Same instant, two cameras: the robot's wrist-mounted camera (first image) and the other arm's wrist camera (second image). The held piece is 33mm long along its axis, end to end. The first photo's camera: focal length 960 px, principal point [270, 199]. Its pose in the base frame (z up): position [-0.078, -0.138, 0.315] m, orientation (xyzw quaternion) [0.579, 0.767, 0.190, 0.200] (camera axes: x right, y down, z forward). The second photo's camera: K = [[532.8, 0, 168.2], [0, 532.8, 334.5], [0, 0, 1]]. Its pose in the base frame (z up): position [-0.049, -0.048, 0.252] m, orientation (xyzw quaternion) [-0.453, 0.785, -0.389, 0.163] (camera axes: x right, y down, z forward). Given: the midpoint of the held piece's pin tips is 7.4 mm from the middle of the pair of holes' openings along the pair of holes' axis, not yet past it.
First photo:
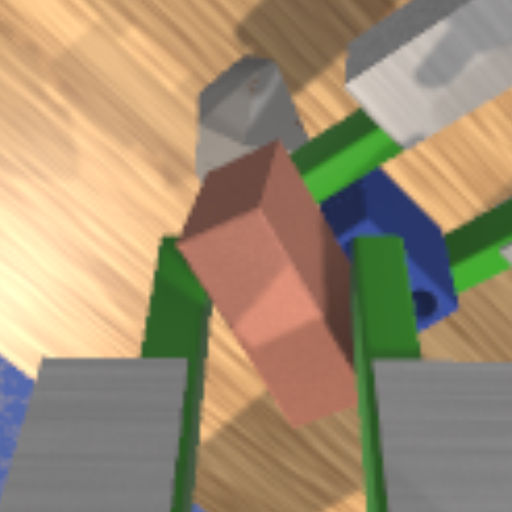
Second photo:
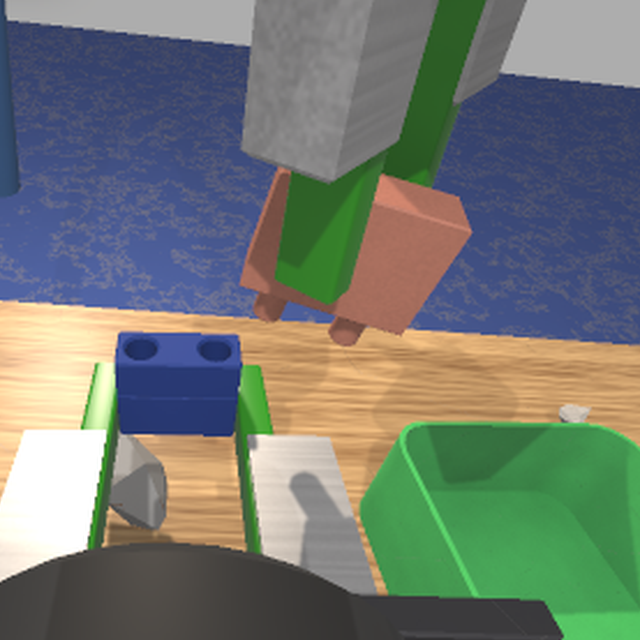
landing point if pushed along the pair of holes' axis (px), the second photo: [297, 351]
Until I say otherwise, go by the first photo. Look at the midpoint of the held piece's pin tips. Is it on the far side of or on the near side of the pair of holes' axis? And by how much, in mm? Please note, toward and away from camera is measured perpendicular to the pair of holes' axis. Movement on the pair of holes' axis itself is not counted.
near side, 21.6 mm
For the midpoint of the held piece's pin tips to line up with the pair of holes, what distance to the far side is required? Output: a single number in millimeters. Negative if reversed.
21.6
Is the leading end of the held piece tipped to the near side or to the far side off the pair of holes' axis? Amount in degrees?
far side, 10°
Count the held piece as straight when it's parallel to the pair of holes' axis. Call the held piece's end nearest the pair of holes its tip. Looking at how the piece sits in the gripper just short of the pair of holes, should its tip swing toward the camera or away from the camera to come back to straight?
Its tip should swing 10° toward the camera.
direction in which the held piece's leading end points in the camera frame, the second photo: [-0.20, 0.71, 0.67]
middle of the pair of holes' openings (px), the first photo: [391, 281]
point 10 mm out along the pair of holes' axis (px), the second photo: [179, 312]
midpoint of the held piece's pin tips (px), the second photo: [303, 325]
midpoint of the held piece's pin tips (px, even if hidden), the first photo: [299, 215]
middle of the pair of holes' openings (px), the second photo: [178, 348]
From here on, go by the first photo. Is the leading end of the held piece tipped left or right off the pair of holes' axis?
right
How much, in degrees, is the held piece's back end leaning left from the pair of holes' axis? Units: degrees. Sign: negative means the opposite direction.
5
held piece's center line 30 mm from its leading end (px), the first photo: [278, 314]
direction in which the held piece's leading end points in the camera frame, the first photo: [0.12, -0.43, 0.90]
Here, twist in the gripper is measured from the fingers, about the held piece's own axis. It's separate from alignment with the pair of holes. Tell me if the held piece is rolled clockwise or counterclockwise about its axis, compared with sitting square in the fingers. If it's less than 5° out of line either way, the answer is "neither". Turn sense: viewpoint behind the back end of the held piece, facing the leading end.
counterclockwise
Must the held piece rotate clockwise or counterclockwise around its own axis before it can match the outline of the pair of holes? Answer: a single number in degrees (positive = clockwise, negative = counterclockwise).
-12
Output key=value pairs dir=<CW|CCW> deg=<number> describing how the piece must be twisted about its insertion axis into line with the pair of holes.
dir=CCW deg=12
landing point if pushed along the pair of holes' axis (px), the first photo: [298, 189]
